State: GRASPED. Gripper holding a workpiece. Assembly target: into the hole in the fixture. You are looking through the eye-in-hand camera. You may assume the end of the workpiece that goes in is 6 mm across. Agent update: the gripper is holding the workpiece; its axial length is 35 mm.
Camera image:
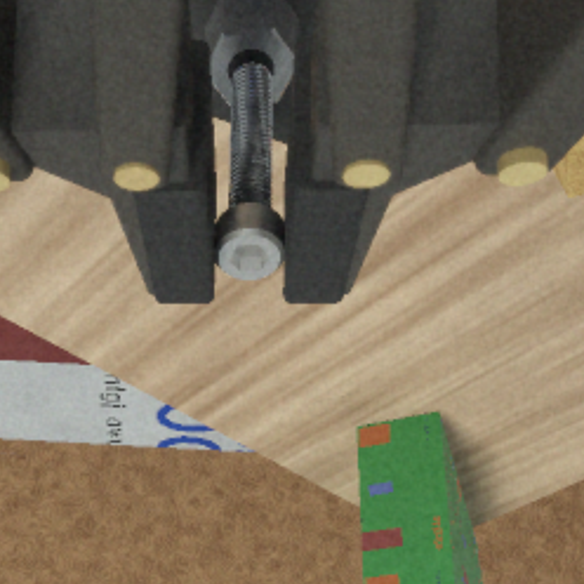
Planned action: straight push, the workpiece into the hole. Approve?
Yes. It's lined up and straight, so guide it straight in.
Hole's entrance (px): (251, 70)
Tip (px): (251, 79)
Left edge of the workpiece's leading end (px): (231, 80)
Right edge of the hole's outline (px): (274, 69)
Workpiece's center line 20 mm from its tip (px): (250, 177)
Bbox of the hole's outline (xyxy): [227, 49, 274, 90]
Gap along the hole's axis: 2 mm
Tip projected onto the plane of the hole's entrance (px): (251, 70)
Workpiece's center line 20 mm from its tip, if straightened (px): (250, 177)
